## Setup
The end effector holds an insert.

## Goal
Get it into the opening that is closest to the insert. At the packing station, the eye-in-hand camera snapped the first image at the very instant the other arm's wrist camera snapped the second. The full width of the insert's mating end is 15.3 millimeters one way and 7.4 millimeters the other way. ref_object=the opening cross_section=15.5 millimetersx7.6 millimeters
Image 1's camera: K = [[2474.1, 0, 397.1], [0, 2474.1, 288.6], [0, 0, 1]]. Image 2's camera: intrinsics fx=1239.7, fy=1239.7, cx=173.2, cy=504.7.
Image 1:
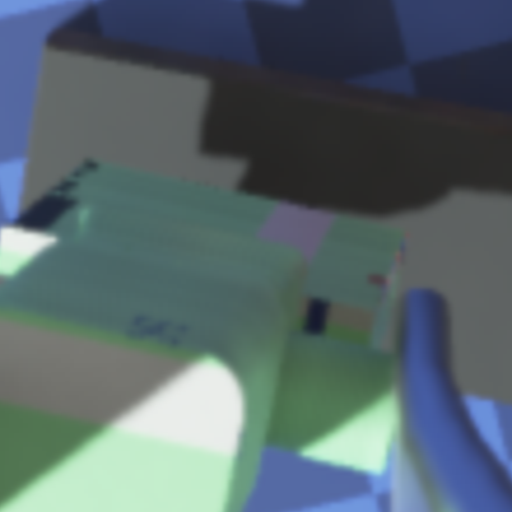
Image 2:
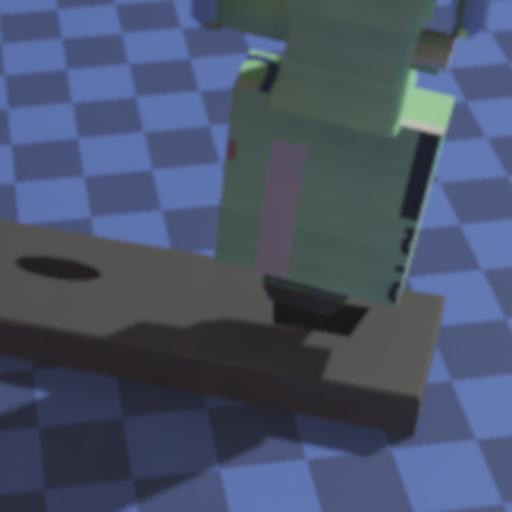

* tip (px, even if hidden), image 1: x=247, y=230
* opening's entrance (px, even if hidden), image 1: x=228, y=240
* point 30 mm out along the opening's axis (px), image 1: x=202, y=339
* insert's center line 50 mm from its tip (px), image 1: x=136, y=383
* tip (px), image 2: x=305, y=295
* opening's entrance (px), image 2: x=316, y=314
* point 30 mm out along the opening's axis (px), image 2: x=331, y=141
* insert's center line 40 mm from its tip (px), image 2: x=351, y=51
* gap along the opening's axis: 5 mm
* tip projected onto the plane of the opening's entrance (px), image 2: x=302, y=323
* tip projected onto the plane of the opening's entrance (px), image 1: x=250, y=215
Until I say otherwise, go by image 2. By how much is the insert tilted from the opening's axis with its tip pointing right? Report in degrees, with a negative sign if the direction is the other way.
-5
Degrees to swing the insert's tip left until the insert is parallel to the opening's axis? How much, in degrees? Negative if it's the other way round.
-5
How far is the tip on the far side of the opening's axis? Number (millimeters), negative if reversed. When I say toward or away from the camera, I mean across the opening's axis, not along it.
-2
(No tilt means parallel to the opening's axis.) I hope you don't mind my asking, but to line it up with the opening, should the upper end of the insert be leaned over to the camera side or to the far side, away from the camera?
Far side
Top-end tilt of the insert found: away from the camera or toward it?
The top end is tilted 2° toward the camera.
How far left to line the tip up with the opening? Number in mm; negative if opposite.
-2
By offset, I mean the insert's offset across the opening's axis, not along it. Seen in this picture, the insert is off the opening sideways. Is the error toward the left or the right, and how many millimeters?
Toward the left, 2 mm
